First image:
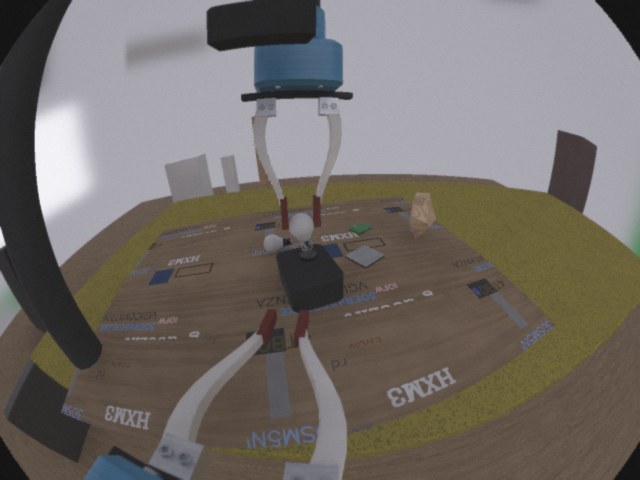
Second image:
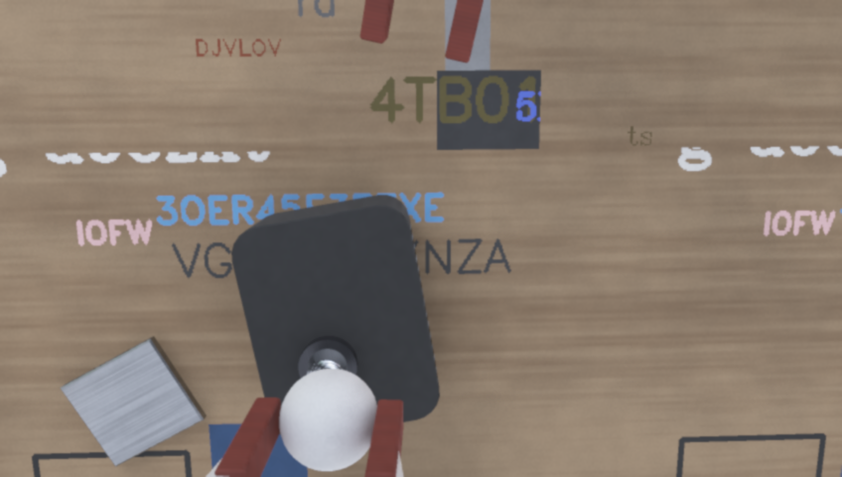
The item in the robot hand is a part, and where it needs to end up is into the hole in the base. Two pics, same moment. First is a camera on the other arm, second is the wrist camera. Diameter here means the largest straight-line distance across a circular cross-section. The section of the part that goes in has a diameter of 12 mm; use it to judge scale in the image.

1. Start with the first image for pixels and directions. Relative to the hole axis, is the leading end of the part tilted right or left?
Right
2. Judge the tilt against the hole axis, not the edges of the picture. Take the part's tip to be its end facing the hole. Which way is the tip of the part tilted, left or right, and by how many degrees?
Right, 9.1 degrees
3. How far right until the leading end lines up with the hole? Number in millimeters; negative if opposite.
0.1
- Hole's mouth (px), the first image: (308, 254)
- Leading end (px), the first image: (307, 247)
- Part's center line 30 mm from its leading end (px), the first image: (300, 223)
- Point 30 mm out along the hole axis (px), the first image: (305, 229)
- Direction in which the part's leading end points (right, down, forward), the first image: [0.21, 0.81, 0.54]
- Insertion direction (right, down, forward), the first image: [0.05, 0.85, 0.52]
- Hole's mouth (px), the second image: (327, 367)
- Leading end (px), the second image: (325, 377)
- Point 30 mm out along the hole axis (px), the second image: (314, 411)
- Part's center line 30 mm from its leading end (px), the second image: (330, 424)
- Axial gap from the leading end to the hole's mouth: 7.8 mm
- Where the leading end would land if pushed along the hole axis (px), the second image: (328, 367)
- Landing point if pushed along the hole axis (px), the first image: (308, 254)
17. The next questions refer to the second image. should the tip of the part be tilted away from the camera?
no
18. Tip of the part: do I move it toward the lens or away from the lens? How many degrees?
Toward the lens, 3.0°
